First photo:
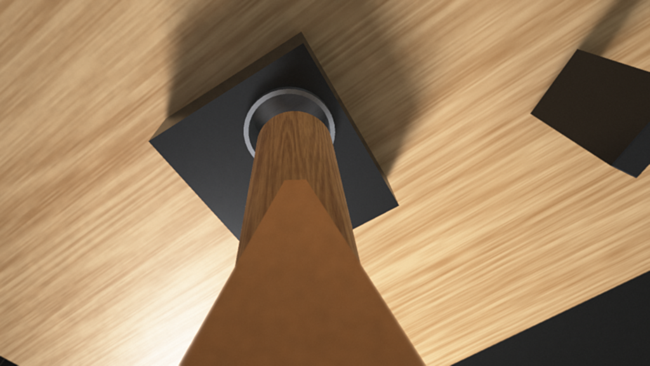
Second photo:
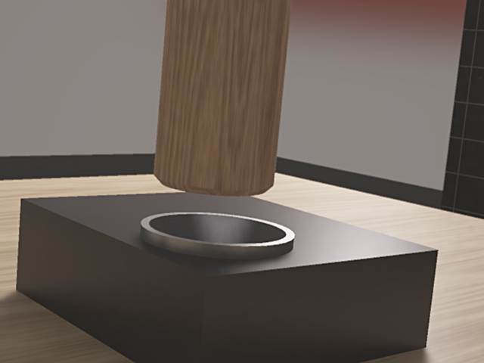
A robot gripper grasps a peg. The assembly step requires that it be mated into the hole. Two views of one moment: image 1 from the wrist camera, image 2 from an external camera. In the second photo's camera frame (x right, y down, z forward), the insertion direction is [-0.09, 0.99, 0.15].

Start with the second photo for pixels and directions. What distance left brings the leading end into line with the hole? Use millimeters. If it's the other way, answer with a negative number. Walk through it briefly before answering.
Leading end at (213, 186), hole at (217, 227)
Gap along the axis ≈ 10.7 mm
Pushed straight in, it lands at (209, 226)
Its miss has a component of 8.2 px left
Scale that way ≈ 3.82 px/mm
Offset = 8.2 / 3.82 = 2.1 mm
Answer: -2.1
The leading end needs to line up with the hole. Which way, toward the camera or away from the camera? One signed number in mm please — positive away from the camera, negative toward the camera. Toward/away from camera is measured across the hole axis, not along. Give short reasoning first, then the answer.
The second photo: leading end at (213, 186), hole at (217, 227)
The first photo: leading end at (294, 145), hole at (289, 133)
Let g be the gap along the axis, d the offset away from the second photo's camera, and s the offset to the right in the second photo
s ≈ -2.1 mm
In the second photo it looks 10.6 mm out along the axis: 0.98 g + 0.2 d = 10.6
In the first photo it looks 4.8 mm out along the axis: 0.38 g + 0.92 d - 0.09 s = 4.8
Solving: g = 10.7 mm, d = 0.6 mm
Answer: -0.6
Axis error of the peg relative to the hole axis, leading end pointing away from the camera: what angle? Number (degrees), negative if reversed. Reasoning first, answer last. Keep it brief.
If it were straight, the peg would be seen about 81° from end-on
It's seen about 81° from end-on
Its rear end leans 81 - 81 = 0°
Answer: 0
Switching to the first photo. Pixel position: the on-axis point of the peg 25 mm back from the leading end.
(295, 173)
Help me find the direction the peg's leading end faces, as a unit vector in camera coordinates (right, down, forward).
[-0.08, -0.49, 0.87]
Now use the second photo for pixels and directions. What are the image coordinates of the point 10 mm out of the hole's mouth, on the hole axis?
(221, 190)
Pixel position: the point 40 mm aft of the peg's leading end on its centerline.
(226, 31)
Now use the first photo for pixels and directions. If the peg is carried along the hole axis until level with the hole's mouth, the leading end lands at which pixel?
(294, 135)
